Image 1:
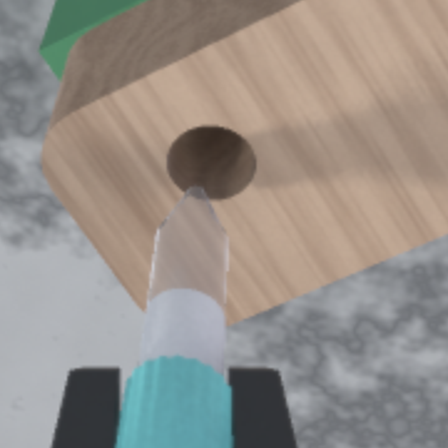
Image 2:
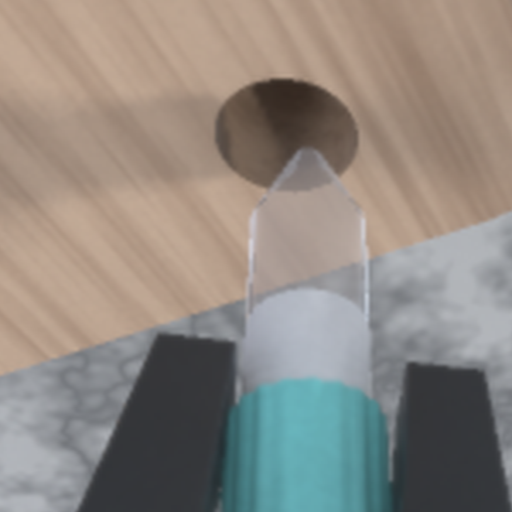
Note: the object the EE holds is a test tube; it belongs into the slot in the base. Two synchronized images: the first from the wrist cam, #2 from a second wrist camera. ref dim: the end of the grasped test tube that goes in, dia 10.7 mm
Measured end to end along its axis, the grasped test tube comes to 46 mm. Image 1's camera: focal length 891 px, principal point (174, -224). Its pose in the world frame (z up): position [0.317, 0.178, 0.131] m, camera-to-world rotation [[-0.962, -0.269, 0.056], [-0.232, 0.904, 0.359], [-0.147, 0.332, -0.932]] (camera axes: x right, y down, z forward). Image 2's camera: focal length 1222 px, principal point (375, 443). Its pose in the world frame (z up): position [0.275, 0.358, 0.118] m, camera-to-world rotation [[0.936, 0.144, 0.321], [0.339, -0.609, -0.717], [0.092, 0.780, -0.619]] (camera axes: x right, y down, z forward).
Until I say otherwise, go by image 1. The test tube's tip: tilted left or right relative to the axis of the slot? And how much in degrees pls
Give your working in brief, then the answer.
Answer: Tip at (196, 192)
30 mm back along its center line: (180, 370)
If it were straight, that would be at (189, 367)
The difference has a component of 8.9 px left
At about 7.98 px/mm, that's 8.9 / 7.98 = 1.1 mm
Its rear end leans asin(1.1 / 30) = 2° that way, so its tip points right
=> 2° right
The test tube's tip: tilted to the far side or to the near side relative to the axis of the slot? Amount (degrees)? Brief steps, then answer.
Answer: If it were straight, the test tube would be seen about 41° from end-on
It's seen about 43° from end-on
Its rear end leans 43 - 41 = 2° to the far side, so its tip points to the near side
=> 2° to the near side
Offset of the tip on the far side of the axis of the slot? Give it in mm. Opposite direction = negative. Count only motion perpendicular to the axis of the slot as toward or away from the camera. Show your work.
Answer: Image 1: tip at (196, 192), slot at (211, 163)
Image 2: tip at (308, 158), slot at (286, 137)
Let g be the gap along the axis, d the offset away from image 1's camera, and s the offset to the right in image 1
s ≈ -2.3 mm
In image 1 it looks 4.3 mm out along the axis: 0.64 g + 0.77 d + 0.01 s = 4.3
In image 2 it looks 1.8 mm out along the axis: 0.65 g - 0.76 d = 1.8
Solving: g = 4.7 mm, d = 1.7 mm
=> 1.7
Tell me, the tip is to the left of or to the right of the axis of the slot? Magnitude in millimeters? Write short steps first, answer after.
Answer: Tip at (196, 192), slot at (211, 163)
Gap along the axis ≈ 4.7 mm
Pushed straight in, it lands at (196, 171)
Its miss has a component of 14.0 px left
Scale that way ≈ 6.17 px/mm
Offset = 14.0 / 6.17 = 2.3 mm
=> 2.3 mm left
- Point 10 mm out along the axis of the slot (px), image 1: (210, 209)
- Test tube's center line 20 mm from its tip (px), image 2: (307, 309)
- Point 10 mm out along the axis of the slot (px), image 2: (281, 207)
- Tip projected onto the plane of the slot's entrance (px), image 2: (310, 127)
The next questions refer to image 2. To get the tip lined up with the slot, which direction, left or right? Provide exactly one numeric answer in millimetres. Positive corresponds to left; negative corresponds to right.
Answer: 2.3
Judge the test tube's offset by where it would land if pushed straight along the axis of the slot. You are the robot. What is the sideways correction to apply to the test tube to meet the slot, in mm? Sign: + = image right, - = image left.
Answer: -2.3 mm
